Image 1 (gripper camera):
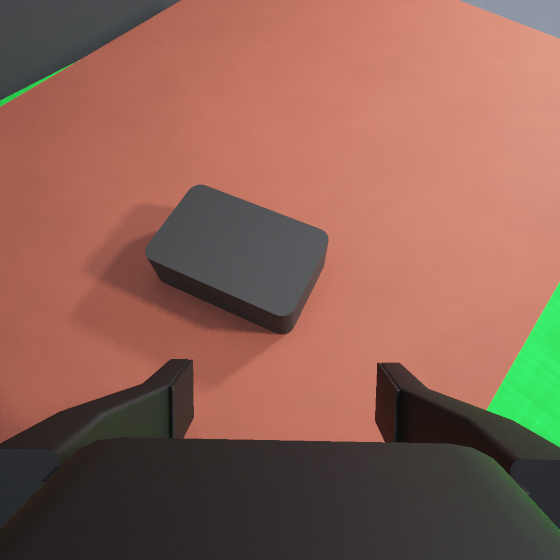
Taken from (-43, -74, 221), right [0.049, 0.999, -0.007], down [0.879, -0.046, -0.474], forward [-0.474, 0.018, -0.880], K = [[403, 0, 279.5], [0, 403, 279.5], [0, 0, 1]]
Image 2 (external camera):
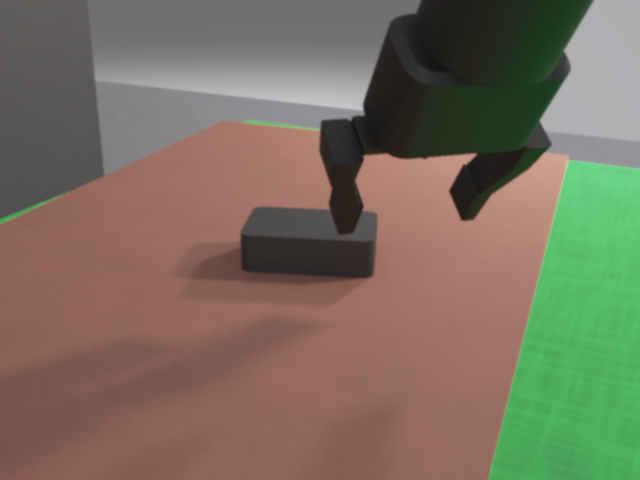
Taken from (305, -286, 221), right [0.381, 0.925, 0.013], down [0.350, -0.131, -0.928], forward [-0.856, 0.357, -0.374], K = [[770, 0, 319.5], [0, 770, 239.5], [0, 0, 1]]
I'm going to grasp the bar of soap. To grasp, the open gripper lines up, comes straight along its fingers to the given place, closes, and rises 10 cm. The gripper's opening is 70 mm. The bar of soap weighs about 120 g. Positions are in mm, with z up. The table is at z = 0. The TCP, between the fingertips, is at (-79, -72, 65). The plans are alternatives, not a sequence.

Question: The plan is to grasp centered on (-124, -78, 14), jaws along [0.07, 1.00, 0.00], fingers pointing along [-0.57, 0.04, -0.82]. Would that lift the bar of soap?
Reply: No

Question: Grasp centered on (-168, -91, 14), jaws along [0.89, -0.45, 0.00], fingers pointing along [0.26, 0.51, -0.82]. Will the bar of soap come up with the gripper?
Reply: Yes

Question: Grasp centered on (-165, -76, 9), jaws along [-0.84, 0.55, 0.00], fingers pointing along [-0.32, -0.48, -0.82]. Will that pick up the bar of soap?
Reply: Yes.

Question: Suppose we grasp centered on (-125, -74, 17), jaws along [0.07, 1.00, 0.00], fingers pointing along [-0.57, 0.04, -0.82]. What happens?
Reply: It slips out as the fingers close.

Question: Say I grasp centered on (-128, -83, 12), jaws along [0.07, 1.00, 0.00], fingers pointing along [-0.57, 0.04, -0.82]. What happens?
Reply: It slips out as the fingers close.

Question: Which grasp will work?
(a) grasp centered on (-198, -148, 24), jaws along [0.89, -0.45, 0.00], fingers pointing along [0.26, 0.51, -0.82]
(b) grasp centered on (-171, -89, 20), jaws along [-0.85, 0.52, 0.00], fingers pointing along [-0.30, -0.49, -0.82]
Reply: (b)

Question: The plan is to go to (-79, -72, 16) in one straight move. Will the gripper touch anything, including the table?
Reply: No.

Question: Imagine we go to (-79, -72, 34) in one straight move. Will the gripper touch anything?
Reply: No

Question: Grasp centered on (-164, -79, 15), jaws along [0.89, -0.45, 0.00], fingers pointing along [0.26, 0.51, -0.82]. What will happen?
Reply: It's held firmly, and lifts cleanly.

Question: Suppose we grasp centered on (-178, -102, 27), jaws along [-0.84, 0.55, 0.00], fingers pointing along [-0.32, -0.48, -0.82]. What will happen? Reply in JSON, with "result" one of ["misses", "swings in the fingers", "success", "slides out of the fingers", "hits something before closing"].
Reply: {"result": "success"}
